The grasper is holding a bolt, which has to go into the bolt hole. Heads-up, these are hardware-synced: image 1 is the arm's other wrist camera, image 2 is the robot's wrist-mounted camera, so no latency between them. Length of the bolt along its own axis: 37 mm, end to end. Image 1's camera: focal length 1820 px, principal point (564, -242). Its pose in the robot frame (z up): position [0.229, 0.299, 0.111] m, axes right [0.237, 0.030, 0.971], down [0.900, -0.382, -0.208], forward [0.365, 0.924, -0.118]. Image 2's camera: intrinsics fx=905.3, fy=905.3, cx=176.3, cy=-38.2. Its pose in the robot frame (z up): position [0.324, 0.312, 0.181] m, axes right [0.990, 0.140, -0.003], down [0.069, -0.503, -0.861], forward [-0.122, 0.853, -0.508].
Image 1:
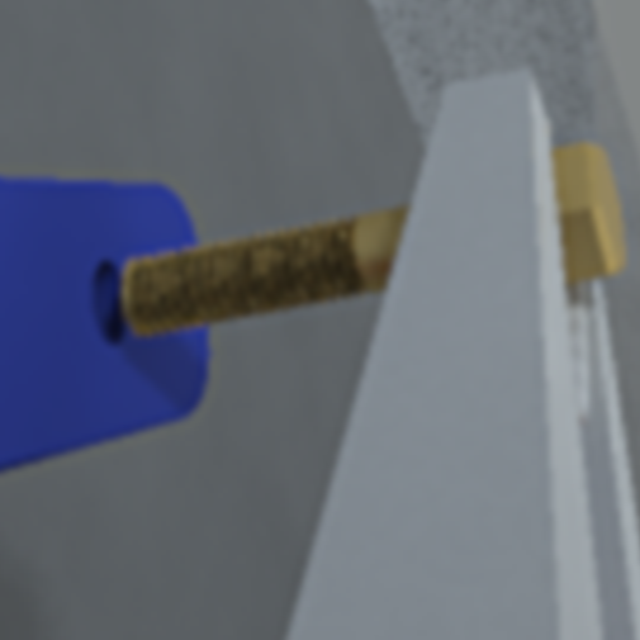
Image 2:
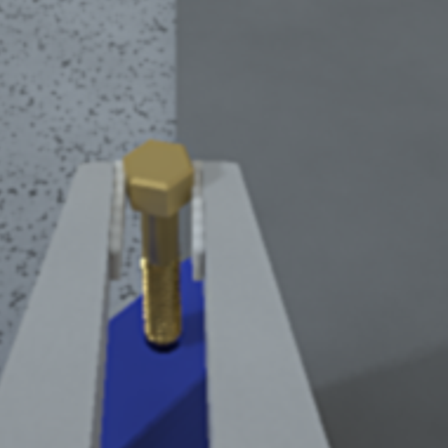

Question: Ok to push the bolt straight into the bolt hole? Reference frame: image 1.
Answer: Yes. It's lined up and straight, so guide it straight in.
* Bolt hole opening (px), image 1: (110, 302)
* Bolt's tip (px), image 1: (136, 298)
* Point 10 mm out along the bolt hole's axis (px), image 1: (236, 279)
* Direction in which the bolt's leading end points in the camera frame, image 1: [-0.97, 0.22, 0.12]
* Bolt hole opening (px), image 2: (163, 336)
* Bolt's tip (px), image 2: (163, 328)
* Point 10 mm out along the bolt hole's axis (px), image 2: (163, 295)
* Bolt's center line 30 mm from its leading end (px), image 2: (159, 194)
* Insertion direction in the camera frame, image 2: [0.00, 0.86, 0.51]
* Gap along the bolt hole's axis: 2 mm
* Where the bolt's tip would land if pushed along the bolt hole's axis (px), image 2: (163, 337)
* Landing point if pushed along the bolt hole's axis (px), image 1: (109, 303)
